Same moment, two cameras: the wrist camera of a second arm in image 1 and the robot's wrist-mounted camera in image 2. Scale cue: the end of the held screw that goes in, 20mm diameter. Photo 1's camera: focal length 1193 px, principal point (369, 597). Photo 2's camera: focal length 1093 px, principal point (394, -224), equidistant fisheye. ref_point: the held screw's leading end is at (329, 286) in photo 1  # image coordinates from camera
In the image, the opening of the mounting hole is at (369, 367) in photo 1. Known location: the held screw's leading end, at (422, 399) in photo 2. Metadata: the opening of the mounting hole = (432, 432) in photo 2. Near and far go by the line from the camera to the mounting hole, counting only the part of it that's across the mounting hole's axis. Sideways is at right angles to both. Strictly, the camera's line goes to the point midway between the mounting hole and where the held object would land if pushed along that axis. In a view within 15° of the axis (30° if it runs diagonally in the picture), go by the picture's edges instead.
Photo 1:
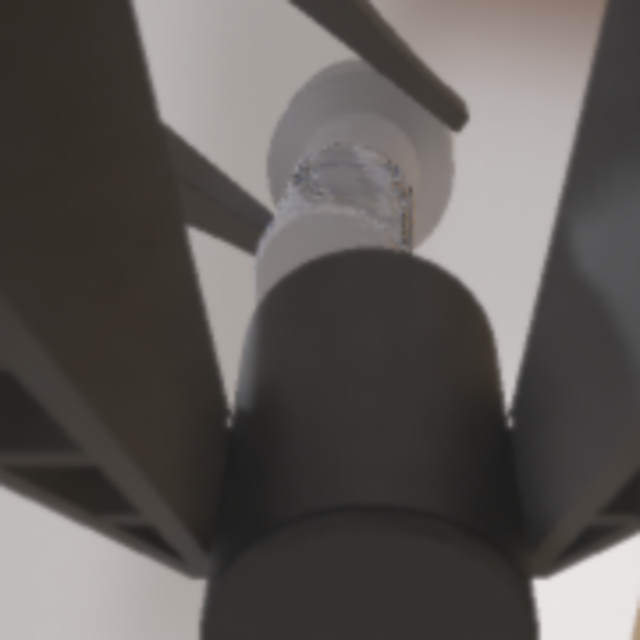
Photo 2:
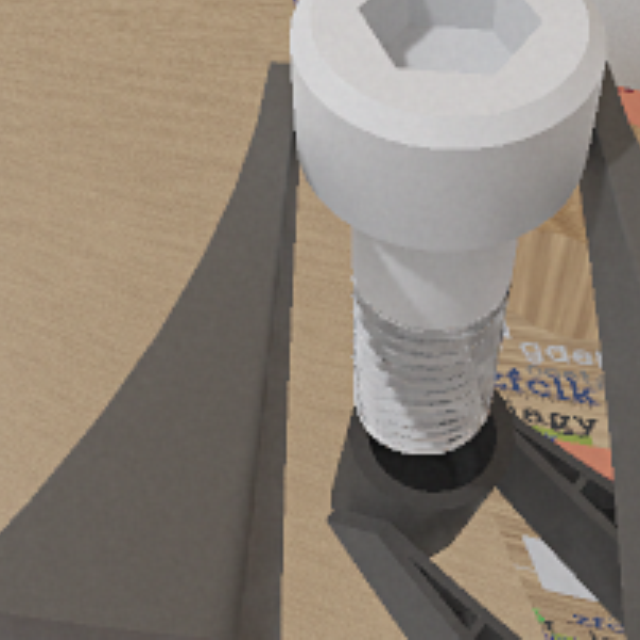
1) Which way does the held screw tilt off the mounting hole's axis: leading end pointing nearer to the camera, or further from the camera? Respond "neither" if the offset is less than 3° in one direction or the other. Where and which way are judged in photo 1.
nearer

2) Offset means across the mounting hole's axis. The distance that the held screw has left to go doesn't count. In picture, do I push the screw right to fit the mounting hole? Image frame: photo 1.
Yes

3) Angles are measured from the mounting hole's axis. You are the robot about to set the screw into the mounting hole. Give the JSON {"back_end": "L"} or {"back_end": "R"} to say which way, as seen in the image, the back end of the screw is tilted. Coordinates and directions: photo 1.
{"back_end": "R"}

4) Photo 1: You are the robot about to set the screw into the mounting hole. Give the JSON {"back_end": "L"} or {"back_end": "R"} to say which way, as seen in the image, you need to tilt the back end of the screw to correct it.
{"back_end": "L"}

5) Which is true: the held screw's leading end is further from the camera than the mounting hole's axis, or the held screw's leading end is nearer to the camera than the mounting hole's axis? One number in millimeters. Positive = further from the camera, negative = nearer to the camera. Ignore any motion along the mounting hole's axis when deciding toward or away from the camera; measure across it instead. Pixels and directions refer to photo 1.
2.7

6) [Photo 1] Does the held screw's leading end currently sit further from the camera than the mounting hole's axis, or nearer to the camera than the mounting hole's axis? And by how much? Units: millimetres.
2.7 mm further
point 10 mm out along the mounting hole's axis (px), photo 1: (369, 321)
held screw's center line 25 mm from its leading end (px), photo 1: (344, 230)
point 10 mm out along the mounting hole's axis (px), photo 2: (442, 413)
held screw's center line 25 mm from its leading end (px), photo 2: (429, 308)
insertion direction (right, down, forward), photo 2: [-0.12, 0.79, 0.60]
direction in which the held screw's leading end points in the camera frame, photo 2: [-0.02, 0.87, 0.48]
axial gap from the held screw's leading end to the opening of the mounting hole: 23.2 mm
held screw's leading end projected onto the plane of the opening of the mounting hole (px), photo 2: (402, 446)
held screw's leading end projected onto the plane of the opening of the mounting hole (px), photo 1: (323, 387)
